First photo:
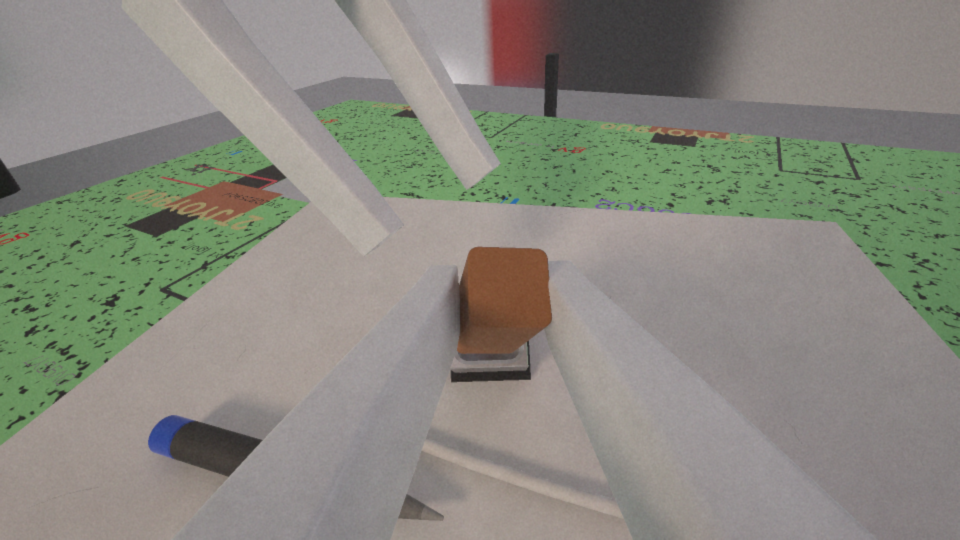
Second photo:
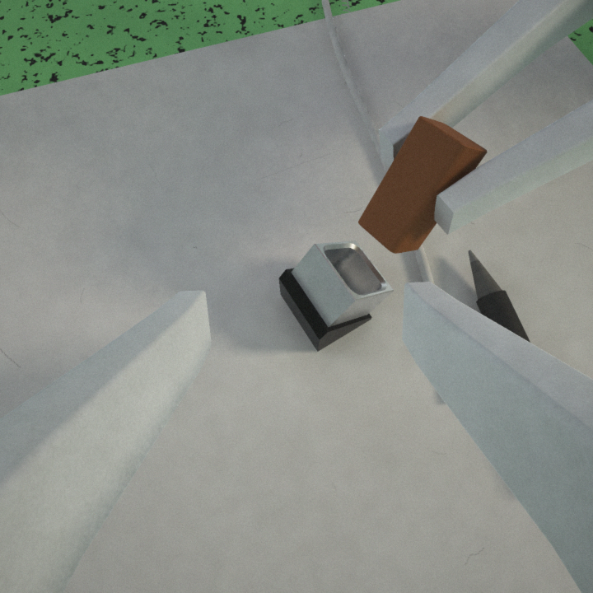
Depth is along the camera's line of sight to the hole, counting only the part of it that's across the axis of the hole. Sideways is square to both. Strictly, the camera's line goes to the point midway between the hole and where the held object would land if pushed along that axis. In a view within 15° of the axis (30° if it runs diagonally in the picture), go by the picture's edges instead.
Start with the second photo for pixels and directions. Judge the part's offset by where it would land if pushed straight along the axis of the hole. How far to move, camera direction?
1 mm toward the camera.
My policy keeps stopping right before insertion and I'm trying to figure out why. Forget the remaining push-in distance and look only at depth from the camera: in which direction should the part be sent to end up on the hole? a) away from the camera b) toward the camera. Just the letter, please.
b
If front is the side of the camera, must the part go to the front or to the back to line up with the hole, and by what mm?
To the front, 1 mm.
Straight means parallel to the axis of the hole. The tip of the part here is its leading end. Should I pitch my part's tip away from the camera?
Yes.
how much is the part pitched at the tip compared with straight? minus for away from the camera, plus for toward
+2°
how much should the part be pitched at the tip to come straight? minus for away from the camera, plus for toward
-2°
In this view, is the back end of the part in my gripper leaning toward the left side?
Yes
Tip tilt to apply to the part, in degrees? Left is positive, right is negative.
+11°
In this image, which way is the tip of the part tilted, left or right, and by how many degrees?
Right, 11 degrees
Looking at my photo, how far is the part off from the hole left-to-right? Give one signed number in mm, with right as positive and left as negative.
+1 mm
